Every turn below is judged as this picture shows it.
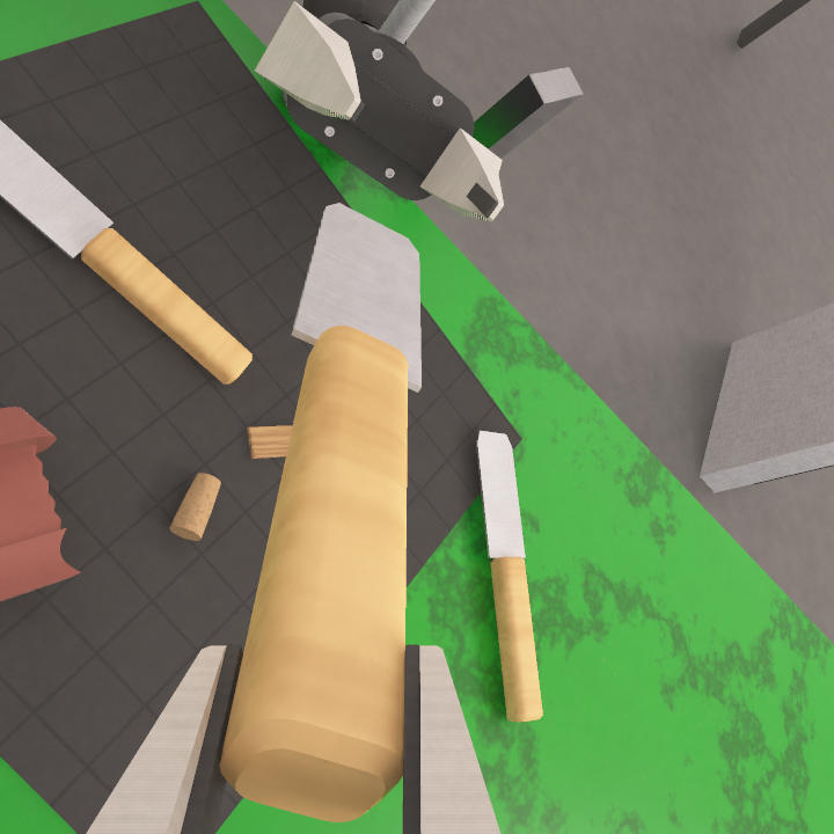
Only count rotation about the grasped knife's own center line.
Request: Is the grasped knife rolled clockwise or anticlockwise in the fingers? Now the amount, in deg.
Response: 29° clockwise
